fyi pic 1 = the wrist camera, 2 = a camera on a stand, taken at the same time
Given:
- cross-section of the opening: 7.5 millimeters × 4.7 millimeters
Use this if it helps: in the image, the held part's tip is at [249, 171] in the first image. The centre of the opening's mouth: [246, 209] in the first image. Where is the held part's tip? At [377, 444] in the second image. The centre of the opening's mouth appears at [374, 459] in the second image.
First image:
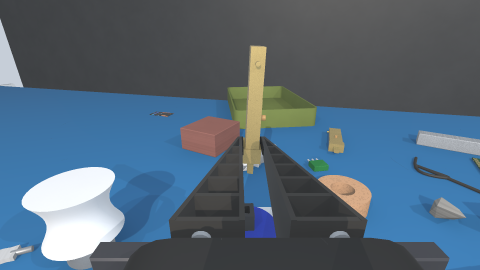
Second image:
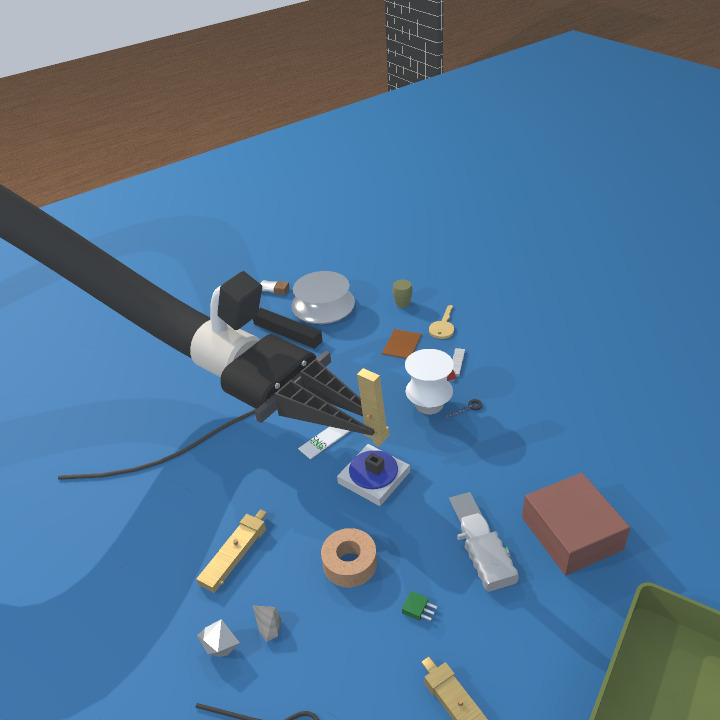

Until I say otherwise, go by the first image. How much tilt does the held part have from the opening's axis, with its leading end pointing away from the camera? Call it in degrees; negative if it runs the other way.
+1
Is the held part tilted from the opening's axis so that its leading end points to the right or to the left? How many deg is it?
left, 2°
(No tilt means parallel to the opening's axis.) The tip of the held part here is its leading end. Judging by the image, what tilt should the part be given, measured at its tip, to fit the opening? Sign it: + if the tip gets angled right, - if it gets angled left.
2°
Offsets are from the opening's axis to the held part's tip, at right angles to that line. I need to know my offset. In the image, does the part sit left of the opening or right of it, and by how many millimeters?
Right of it, 2 mm
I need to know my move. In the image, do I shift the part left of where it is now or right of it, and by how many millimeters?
Left of it, 2 mm
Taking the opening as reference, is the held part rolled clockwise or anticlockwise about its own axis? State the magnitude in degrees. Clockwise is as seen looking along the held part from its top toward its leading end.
Unclear from this view: somewhere between 14° clockwise and 19° anticlockwise. I'd look again from closer, or from another side.
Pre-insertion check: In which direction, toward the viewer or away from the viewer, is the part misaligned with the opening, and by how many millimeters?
Away from the viewer, 7 mm
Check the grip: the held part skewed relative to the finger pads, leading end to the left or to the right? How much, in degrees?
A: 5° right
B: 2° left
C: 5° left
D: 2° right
B
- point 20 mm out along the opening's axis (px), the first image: [246, 184]
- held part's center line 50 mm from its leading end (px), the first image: [254, 96]
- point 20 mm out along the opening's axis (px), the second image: [373, 443]
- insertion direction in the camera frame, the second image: [0.06, 0.76, 0.64]
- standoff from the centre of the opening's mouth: 25 mm
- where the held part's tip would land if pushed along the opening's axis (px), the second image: [379, 464]
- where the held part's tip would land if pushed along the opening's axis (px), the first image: [249, 202]
